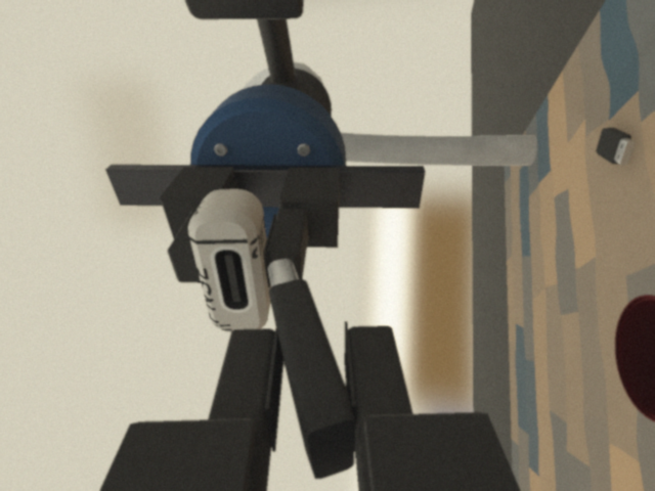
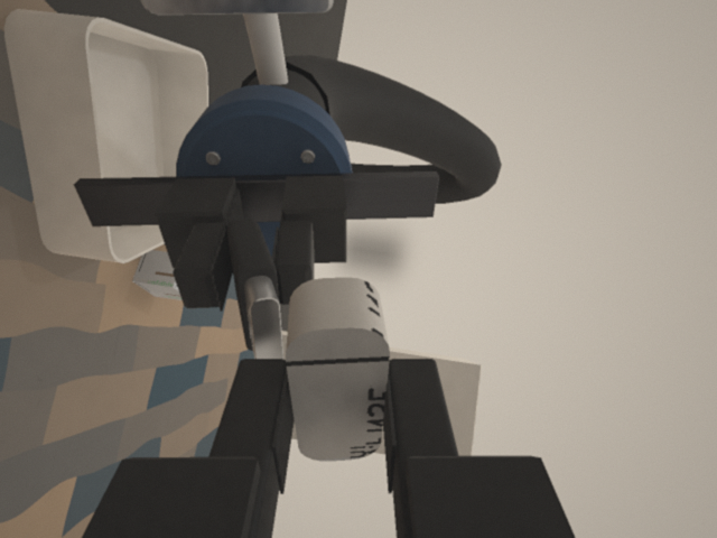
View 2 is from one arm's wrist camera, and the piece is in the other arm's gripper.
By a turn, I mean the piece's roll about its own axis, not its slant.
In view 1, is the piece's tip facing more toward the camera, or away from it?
Away

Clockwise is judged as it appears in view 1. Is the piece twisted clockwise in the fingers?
No
